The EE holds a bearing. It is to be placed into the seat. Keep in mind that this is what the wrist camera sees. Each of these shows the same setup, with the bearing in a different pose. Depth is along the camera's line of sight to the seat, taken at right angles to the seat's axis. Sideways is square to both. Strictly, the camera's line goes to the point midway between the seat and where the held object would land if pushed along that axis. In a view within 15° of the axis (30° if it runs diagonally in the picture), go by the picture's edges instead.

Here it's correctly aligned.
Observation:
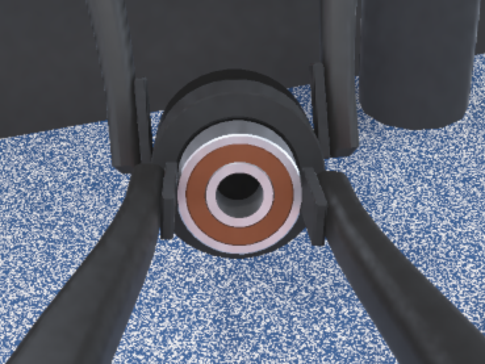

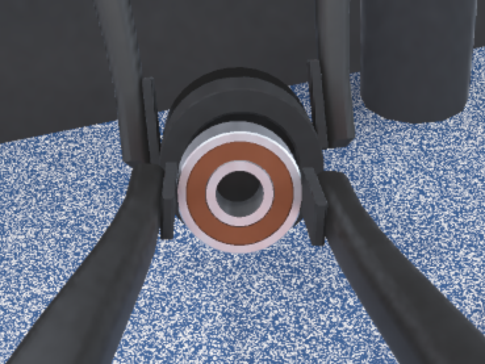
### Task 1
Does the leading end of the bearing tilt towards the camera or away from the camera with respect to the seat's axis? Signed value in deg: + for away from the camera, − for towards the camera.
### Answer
+3.3
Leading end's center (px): [237, 180]
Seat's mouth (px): [240, 169]

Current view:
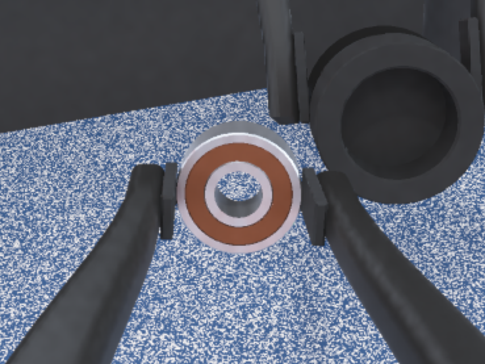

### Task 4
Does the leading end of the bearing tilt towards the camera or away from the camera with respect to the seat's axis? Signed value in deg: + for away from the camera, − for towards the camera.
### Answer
+2.2
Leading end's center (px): [239, 179]
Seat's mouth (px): [399, 125]

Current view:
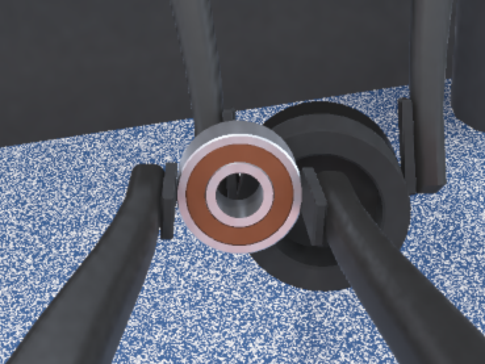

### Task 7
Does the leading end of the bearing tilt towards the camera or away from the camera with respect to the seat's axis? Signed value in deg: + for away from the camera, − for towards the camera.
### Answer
+1.2
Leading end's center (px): [237, 178]
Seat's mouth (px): [321, 213]

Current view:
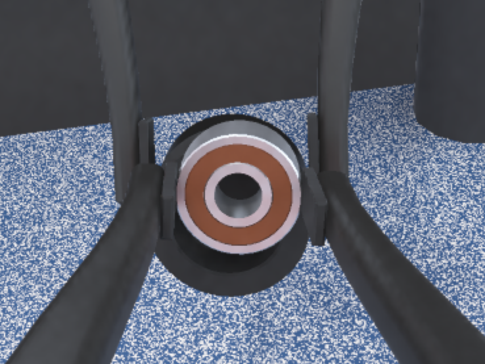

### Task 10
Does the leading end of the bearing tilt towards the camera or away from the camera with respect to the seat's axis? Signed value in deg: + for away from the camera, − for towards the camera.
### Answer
+1.0
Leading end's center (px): [239, 178]
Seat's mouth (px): [226, 222]

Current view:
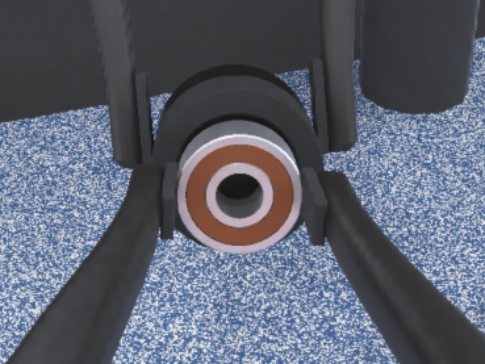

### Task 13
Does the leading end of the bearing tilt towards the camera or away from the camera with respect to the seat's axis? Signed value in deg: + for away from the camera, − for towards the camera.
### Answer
+0.3
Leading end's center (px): [237, 178]
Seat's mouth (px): [237, 173]
